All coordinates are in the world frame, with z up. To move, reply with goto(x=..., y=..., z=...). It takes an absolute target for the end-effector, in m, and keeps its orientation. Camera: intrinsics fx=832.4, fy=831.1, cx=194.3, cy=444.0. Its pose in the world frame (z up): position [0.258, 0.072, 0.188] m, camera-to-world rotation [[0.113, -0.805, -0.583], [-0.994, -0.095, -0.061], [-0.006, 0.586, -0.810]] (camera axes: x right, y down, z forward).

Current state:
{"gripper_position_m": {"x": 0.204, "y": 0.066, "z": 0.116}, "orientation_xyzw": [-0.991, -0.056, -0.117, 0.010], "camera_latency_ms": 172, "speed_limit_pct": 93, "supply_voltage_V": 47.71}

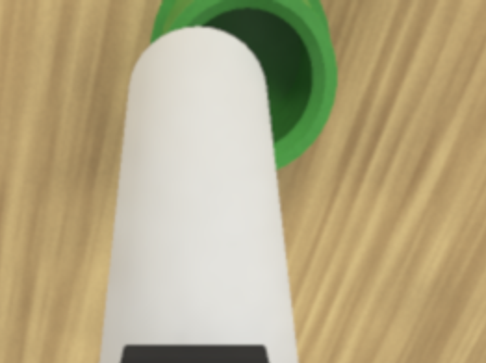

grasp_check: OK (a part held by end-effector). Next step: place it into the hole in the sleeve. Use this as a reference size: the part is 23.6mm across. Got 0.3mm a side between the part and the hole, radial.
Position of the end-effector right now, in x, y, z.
{"x": 0.204, "y": 0.066, "z": 0.116}
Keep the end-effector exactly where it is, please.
goto(x=0.204, y=0.066, z=0.116)
